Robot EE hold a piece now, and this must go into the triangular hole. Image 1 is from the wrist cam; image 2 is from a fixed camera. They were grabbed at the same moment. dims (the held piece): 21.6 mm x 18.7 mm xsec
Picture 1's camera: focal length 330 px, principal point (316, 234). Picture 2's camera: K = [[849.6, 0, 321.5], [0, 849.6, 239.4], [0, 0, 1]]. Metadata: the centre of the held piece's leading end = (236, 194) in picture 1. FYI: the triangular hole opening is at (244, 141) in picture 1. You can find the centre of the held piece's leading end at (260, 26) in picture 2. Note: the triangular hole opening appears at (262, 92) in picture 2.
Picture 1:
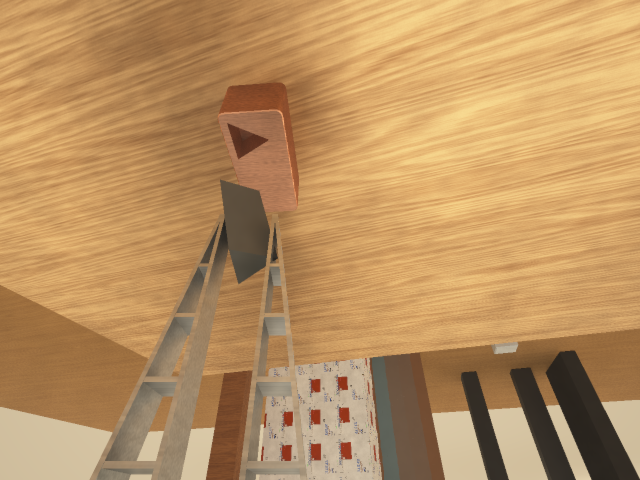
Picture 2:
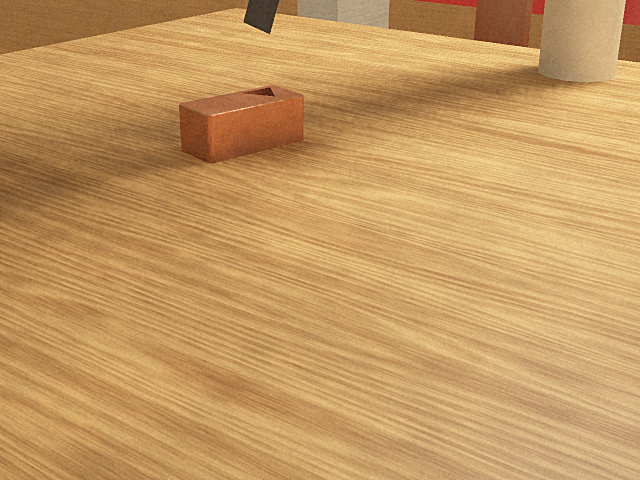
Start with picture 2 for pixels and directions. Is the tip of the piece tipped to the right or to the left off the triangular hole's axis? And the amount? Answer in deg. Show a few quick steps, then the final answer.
Tip at (260, 26)
10 mm back along its center line: (264, 13)
If it were straight, that would be at (260, 12)
The difference has a component of 3.9 px to the right
At about 1.44 px/mm, that's 3.9 / 1.44 = 2.7 mm
Its tail end leans asin(2.7 / 10) = 16° that way, so its tip points to the left
Final answer: 16 degrees left
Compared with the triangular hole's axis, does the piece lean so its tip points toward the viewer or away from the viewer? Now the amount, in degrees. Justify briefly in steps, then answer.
If it were straight, the piece would be seen about 80° from end-on
It's seen about 71° from end-on
Its tail end leans 80 - 71 = 9° toward the viewer, so its tip points away from the viewer
Final answer: 9 degrees away
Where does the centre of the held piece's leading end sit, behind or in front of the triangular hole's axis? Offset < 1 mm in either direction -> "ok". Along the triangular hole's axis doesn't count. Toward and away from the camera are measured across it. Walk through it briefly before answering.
Picture 2: tip at (260, 26), triangular hole at (262, 92)
Picture 1: tip at (236, 194), triangular hole at (244, 141)
Let g be the gap along the axis, d the offset away from picture 2's camera, and s the offset to the right in picture 2
s ≈ 0.0 mm
In picture 2 it looks 45.1 mm out along the axis: 0.97 g + 0.25 d = 45.1
In picture 1 it looks 1.9 mm across the axis (right is positive): -0.98 d + 0.22 s = 1.9
Solving: g = 47.0 mm, d = -1.9 mm
Final answer: in front
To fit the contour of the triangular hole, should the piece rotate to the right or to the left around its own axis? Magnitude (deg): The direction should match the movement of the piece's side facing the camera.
4 degrees right
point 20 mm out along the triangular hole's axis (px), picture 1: (240, 161)
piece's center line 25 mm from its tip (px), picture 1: (241, 223)
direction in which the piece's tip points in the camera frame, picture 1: [-0.28, -0.64, 0.72]
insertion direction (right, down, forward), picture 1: [0.00, -0.77, 0.64]
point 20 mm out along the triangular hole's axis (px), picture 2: (261, 64)
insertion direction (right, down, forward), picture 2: [-0.01, 0.91, 0.41]
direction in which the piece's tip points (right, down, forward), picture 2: [-0.29, 0.81, 0.52]
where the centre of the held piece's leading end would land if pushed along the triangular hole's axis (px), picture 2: (262, 92)
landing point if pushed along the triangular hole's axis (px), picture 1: (247, 142)
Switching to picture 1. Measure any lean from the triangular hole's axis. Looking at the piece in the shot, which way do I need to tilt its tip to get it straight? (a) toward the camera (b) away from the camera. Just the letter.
a
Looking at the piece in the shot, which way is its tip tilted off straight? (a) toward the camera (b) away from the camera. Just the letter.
b
